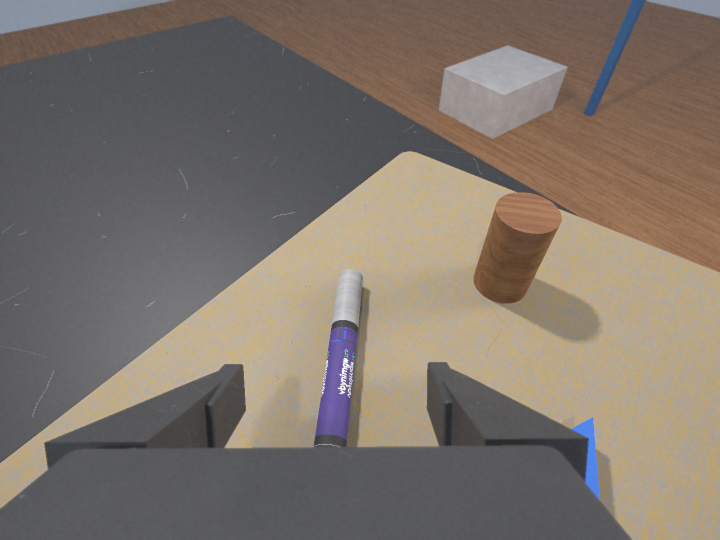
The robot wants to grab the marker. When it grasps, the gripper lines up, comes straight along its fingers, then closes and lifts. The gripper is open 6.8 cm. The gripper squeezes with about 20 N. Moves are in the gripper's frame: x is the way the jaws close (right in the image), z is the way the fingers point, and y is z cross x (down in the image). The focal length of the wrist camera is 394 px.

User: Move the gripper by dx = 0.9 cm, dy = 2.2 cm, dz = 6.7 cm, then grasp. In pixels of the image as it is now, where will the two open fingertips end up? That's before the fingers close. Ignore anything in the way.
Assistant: (298, 370) and (422, 369)

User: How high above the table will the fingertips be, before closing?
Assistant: 1.0 cm

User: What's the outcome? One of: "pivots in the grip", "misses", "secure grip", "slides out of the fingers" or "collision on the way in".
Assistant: secure grip
